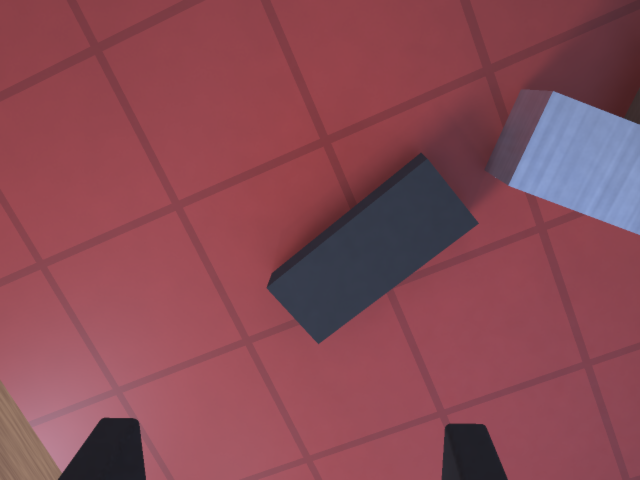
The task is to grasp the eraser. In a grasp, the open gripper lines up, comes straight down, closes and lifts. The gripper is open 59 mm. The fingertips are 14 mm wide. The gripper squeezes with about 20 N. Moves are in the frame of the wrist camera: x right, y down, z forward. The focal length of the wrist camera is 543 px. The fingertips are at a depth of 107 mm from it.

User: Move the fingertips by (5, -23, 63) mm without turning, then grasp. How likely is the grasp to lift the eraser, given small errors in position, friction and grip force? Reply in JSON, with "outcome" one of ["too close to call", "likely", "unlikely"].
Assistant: {"outcome": "too close to call"}
